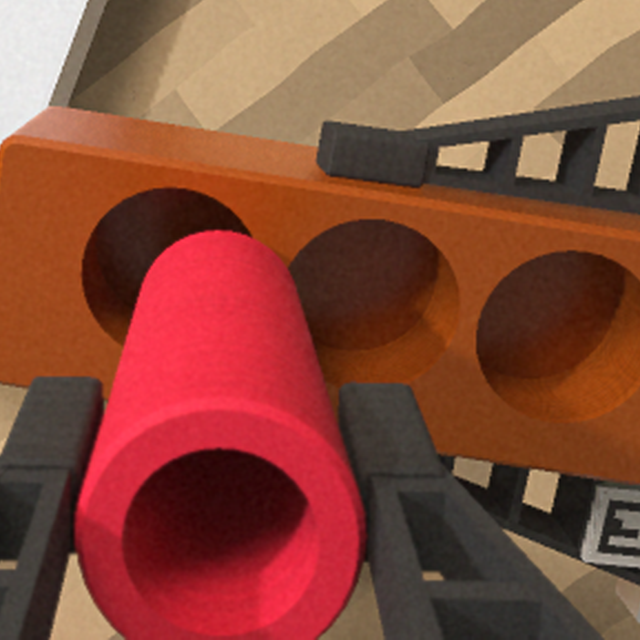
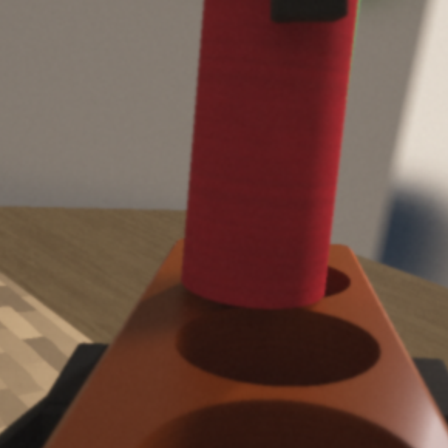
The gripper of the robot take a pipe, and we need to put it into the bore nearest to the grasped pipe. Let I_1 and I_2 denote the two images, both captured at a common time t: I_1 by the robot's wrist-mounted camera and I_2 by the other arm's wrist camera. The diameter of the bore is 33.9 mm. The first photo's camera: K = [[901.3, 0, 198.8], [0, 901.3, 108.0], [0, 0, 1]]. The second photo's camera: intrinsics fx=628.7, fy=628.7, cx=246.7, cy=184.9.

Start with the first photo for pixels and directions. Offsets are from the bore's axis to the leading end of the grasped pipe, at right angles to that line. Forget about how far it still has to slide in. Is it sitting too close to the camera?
No

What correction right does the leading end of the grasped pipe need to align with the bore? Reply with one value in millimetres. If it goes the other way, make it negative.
-9.4

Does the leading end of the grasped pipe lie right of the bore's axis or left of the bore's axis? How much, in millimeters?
9.4 mm right

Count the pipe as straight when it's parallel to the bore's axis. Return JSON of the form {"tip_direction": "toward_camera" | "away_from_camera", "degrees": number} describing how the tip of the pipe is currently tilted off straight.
{"tip_direction": "away_from_camera", "degrees": 3}
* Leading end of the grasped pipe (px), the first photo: [218, 309]
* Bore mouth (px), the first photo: [171, 275]
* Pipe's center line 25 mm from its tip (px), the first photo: [219, 358]
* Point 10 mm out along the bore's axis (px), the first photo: [167, 294]
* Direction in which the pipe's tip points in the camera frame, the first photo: [0.02, -0.09, 1.00]
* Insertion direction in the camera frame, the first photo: [0.03, -0.15, 0.99]
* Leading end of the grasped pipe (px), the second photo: [252, 283]
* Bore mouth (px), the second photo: [274, 276]
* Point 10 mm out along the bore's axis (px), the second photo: [276, 232]
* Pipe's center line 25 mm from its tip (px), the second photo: [264, 165]
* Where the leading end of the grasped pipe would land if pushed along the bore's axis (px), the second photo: [252, 288]
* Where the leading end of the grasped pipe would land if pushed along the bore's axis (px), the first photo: [218, 307]
